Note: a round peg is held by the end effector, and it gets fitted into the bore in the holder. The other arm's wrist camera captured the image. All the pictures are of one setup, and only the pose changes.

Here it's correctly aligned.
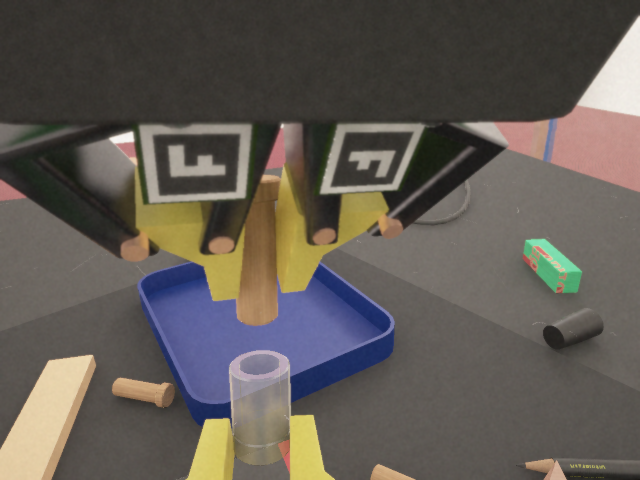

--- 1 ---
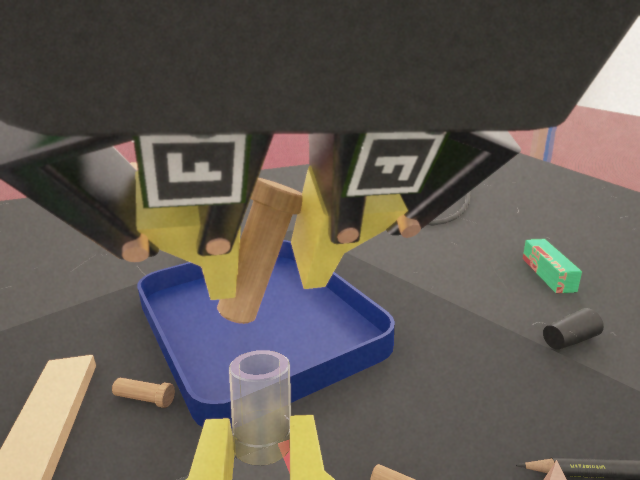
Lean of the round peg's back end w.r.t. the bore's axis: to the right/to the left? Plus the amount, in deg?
20.8° right

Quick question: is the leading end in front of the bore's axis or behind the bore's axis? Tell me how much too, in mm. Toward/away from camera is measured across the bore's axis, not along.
4 mm behind

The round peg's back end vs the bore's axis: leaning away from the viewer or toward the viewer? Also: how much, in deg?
0.5° away
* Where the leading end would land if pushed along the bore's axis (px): (237, 358)

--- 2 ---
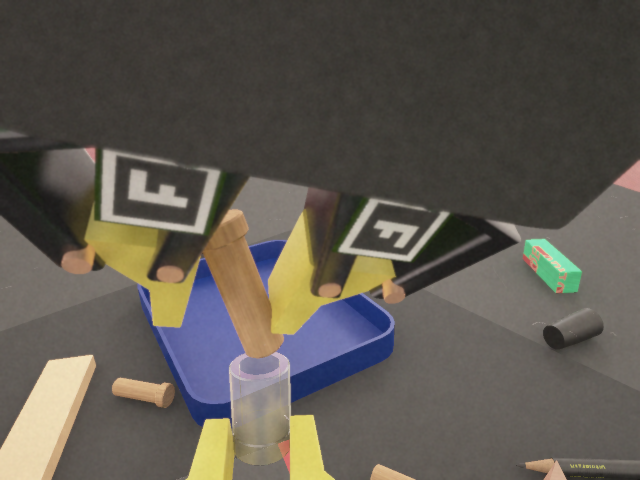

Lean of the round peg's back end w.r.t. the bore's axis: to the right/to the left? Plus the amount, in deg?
17.8° left

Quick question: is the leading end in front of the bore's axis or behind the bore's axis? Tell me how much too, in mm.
1 mm in front

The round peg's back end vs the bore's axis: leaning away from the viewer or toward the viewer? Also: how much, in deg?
2.9° toward
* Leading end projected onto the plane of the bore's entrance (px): (266, 366)

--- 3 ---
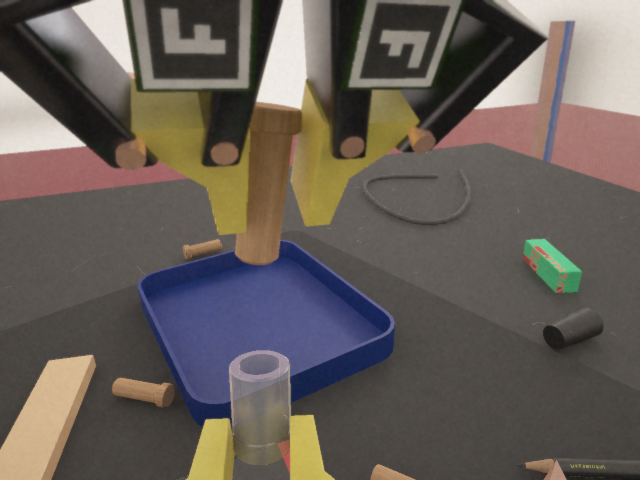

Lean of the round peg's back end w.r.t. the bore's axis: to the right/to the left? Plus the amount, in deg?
7.4° right

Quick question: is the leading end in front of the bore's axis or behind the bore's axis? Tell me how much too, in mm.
2 mm in front

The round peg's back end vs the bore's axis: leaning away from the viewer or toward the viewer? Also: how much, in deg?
7.1° toward
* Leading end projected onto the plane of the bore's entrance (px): (260, 367)

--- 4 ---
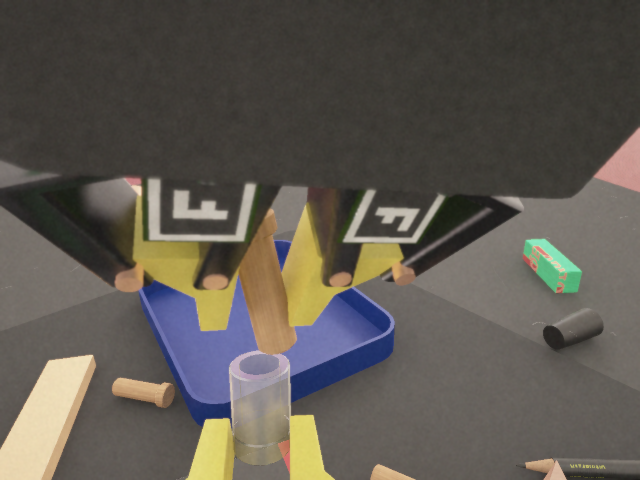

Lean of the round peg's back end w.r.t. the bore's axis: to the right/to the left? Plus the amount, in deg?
11.2° left

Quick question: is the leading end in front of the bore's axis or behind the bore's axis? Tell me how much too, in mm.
1 mm behind

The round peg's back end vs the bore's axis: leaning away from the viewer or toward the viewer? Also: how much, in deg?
2.2° toward
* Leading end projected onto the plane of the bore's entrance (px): (278, 361)

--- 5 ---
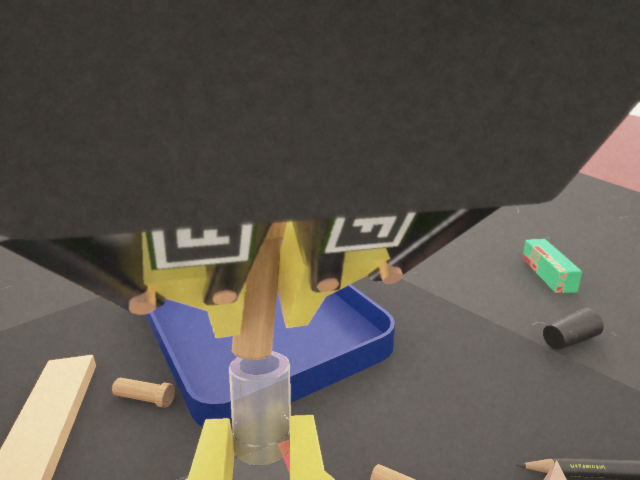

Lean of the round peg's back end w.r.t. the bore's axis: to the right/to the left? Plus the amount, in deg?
7.2° right

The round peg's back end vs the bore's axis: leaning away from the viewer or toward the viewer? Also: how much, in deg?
9.7° away
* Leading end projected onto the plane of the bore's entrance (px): (252, 364)

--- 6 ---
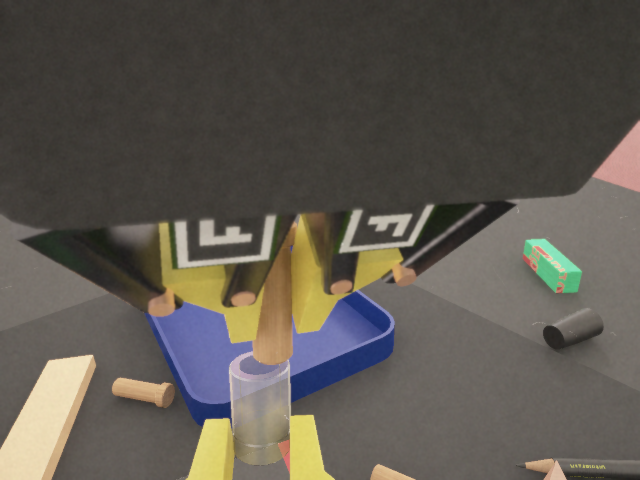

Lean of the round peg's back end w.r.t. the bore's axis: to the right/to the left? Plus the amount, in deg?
0.0°

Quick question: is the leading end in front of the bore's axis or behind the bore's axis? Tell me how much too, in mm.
0 mm

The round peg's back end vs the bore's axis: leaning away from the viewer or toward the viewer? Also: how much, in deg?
0.0°
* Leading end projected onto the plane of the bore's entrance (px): (273, 362)

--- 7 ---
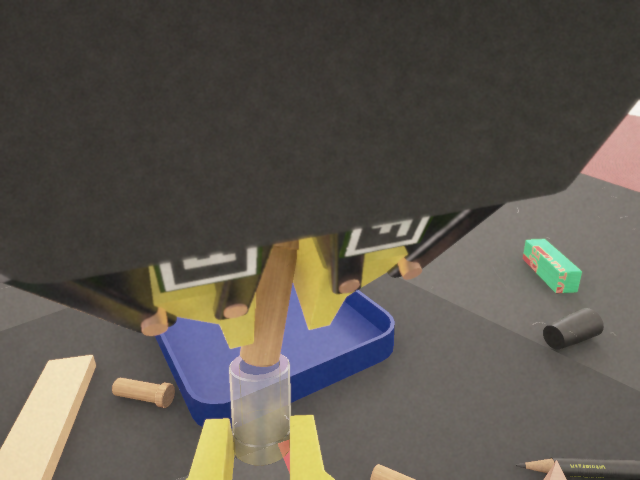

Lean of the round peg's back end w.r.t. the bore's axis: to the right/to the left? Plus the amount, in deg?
11.4° right

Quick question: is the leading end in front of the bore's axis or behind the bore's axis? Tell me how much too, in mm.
0 mm

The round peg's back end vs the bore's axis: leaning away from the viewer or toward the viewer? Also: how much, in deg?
6.7° away
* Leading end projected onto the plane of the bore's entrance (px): (259, 364)
